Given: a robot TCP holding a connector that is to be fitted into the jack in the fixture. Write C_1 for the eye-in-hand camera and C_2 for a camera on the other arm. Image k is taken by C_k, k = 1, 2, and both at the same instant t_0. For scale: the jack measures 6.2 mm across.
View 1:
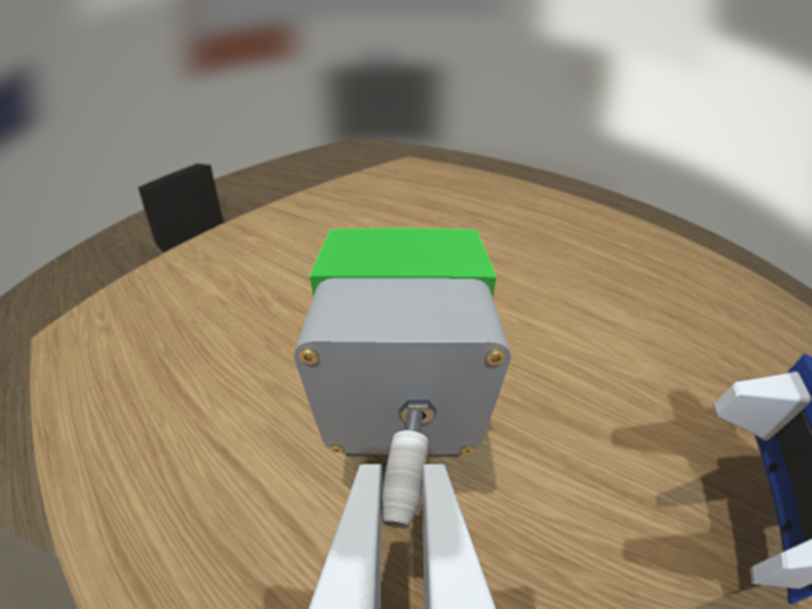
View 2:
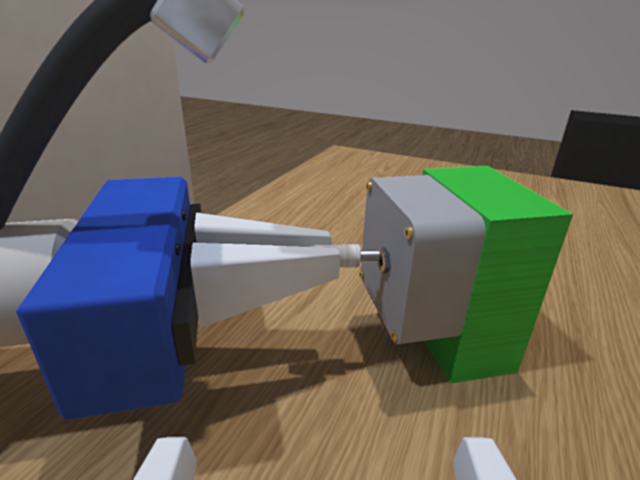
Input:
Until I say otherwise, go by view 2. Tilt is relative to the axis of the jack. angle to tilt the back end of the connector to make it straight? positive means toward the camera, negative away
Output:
+7°
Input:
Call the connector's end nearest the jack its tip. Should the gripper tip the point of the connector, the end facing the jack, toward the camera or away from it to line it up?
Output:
Away from it
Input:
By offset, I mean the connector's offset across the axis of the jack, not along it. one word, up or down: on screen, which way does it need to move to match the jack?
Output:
down
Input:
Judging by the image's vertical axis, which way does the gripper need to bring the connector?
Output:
Down
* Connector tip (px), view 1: (415, 412)
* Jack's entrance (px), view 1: (417, 415)
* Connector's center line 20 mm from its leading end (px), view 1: (406, 464)
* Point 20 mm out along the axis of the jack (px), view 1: (418, 467)
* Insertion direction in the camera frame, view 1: [0.01, -0.62, 0.78]
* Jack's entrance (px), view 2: (380, 260)
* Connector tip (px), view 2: (380, 255)
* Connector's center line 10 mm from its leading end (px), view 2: (360, 255)
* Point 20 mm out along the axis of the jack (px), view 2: (343, 264)
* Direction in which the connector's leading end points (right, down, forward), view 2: [1.00, -0.01, 0.07]
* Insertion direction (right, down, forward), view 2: [0.98, -0.08, 0.20]
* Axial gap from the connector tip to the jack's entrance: 0.4 mm
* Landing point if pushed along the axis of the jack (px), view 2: (380, 255)
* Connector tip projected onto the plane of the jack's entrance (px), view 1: (415, 411)
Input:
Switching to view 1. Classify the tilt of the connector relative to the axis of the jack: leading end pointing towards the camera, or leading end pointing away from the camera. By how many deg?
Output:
0°
